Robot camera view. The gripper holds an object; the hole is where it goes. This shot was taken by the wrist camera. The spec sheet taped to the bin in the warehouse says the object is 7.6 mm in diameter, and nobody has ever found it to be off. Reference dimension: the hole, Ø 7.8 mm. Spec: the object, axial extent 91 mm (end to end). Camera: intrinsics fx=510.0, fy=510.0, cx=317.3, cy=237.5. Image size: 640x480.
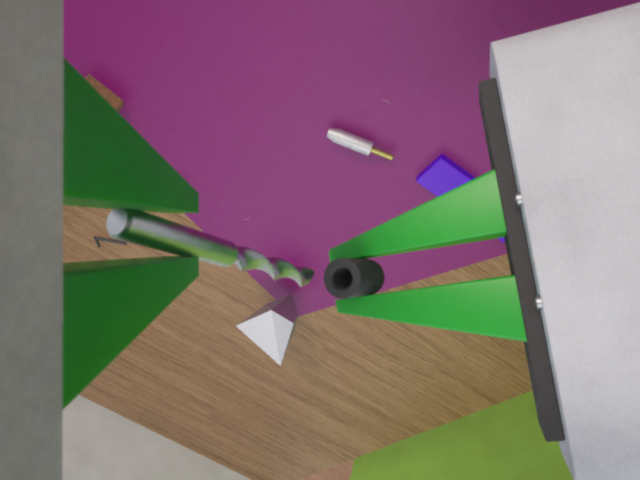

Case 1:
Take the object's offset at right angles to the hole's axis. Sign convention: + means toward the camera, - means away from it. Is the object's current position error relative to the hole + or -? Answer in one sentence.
The error is -.
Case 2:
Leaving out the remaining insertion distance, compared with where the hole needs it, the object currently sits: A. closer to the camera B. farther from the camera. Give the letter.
B
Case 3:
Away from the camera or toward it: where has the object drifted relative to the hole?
Away from it
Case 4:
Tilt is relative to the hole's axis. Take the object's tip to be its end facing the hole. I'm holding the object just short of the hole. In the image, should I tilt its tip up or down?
Up
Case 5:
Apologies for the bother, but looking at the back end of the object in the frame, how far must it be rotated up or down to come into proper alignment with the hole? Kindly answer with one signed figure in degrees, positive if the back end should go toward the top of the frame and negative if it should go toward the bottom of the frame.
-9°
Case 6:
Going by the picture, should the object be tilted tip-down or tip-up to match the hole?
tip-up
